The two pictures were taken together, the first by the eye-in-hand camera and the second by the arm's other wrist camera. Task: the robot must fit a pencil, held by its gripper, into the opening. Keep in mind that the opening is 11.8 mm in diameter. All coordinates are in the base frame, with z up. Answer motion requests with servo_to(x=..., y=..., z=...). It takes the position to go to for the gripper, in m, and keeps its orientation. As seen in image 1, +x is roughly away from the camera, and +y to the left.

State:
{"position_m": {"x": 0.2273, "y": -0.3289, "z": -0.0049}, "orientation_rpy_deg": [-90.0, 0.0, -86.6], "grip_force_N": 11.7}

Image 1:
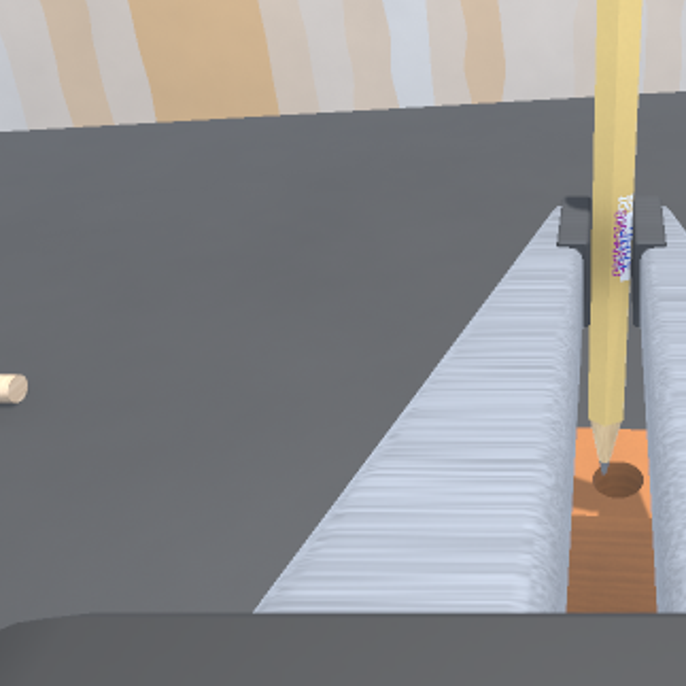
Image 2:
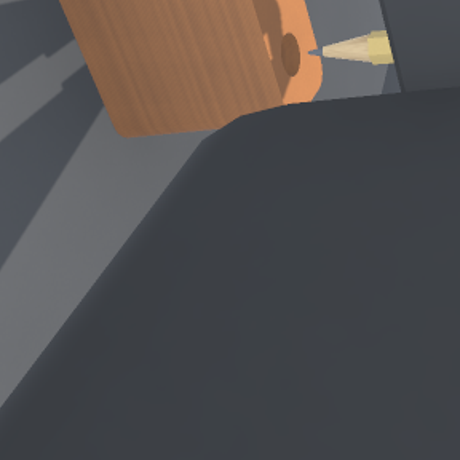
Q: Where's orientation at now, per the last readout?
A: [-90.0, 0.0, -86.6]
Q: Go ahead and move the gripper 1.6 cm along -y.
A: servo_to(x=0.2273, y=-0.3449, z=-0.0049)
